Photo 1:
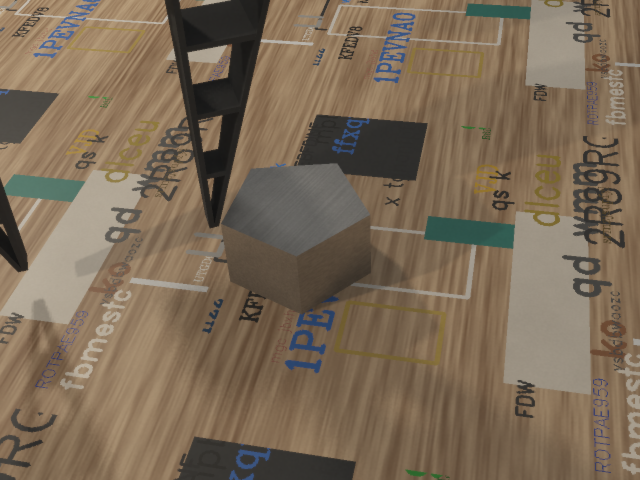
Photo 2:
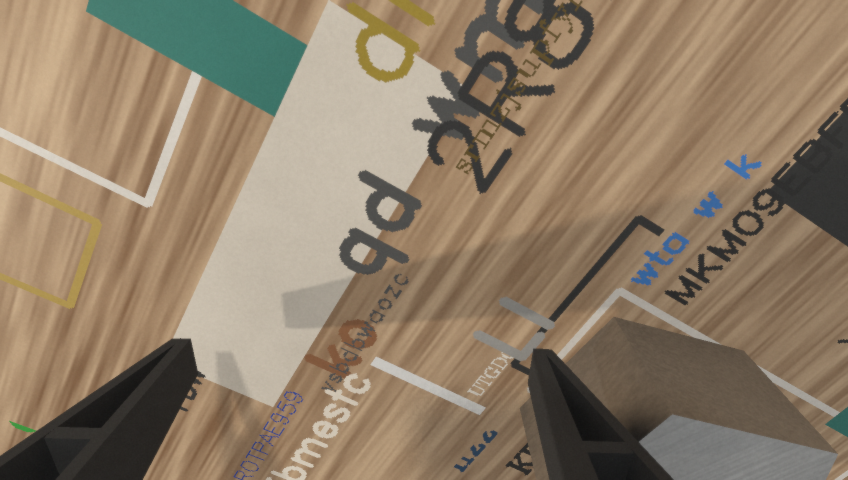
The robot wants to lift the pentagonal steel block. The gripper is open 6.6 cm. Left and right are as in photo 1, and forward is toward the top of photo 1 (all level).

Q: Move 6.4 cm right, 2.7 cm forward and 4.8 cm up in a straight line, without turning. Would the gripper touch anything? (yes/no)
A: yes
